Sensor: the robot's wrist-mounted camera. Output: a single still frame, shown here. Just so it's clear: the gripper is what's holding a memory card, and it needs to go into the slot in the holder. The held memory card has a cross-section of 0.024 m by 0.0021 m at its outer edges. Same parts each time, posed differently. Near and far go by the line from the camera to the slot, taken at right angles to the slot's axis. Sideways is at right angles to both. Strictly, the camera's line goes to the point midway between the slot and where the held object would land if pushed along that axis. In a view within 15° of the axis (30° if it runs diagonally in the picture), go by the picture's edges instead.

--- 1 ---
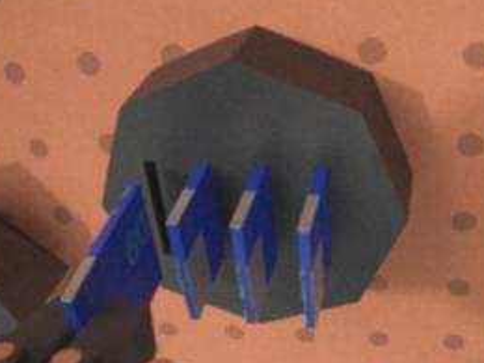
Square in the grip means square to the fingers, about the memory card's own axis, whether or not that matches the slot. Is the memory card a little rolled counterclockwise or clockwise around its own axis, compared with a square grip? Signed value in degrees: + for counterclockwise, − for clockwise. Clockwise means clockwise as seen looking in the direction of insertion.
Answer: 0.0
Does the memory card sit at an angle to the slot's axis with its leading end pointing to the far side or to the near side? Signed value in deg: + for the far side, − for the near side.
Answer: 0.0
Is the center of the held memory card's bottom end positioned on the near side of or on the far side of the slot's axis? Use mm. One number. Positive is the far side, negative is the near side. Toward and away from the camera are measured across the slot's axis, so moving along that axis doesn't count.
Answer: 0.0
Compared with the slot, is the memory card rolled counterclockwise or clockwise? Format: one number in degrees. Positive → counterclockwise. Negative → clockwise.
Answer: 0.0

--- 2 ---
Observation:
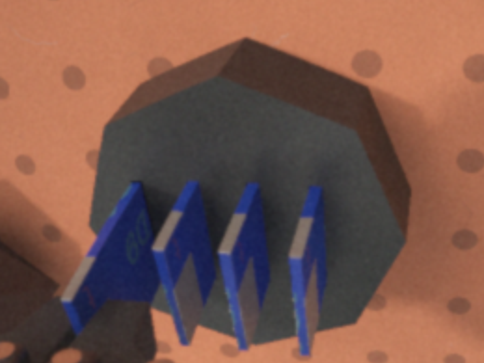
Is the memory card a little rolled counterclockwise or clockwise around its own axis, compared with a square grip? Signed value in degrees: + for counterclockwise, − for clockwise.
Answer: 0.2
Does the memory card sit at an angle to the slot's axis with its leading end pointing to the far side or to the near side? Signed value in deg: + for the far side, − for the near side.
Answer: 0.2
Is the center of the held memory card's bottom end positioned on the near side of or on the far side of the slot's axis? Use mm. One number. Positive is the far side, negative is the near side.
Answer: 0.1
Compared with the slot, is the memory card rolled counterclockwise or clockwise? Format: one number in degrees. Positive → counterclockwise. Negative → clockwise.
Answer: 0.0

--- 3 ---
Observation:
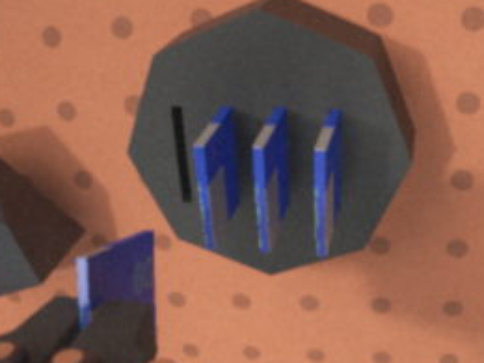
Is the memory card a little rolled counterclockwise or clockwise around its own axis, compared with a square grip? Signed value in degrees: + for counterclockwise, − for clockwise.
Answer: 0.6
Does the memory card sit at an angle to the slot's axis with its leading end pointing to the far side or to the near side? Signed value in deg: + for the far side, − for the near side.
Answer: 21.4
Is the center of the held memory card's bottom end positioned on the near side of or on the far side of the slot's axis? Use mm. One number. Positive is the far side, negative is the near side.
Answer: 14.9
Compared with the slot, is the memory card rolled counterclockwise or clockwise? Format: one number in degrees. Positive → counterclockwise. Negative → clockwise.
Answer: 0.0

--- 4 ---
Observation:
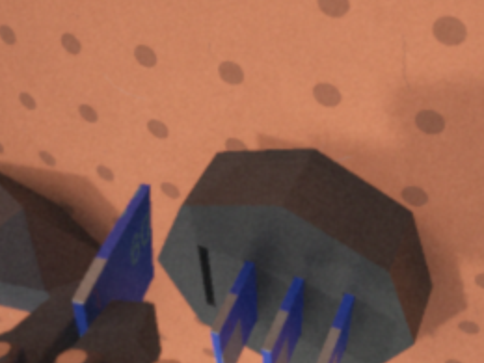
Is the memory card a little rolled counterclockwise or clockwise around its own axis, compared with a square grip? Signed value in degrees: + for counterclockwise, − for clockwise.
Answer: -10.2
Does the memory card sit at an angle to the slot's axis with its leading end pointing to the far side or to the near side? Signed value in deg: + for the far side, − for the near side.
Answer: 14.6
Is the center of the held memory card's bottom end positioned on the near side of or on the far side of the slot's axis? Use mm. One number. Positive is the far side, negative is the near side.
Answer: -21.4
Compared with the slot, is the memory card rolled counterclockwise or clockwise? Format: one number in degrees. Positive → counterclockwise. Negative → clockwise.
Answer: -1.6

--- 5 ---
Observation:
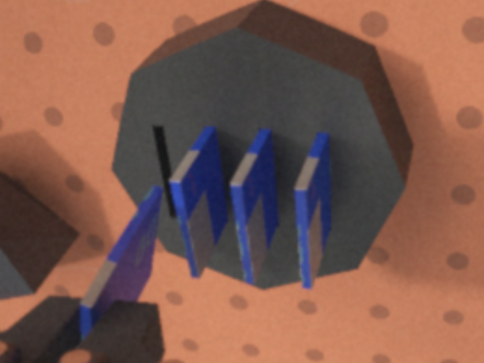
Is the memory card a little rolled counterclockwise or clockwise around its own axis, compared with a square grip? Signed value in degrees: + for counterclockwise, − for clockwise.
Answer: -18.2
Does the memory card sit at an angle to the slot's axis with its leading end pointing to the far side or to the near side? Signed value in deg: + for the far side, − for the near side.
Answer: 0.0
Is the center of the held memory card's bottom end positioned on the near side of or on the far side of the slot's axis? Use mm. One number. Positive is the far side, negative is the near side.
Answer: 0.7
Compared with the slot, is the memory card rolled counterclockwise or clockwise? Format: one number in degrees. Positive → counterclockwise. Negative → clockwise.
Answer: -18.2
